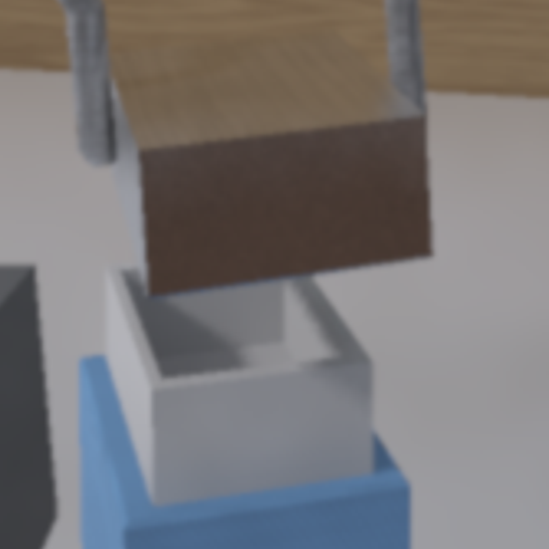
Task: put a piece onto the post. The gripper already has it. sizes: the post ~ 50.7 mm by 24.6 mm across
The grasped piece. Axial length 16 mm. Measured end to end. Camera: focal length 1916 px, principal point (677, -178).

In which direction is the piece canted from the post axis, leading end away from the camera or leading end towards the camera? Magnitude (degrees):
away, 1°
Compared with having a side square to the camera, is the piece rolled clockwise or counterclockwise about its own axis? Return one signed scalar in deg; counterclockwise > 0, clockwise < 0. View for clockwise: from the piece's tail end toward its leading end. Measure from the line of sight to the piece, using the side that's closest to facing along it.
7
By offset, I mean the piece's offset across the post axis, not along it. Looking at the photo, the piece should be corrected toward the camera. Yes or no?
No
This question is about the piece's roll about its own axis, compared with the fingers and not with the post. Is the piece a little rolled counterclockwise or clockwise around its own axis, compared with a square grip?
counterclockwise
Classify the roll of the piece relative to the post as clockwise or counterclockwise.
clockwise
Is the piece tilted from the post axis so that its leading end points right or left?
right
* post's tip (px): (228, 309)
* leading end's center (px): (257, 211)
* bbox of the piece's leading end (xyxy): [111, 144, 433, 300]
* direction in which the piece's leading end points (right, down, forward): [0.04, 1.00, 0.08]
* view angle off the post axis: 73°
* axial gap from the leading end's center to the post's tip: 15.7 mm
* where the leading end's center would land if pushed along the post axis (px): (259, 343)
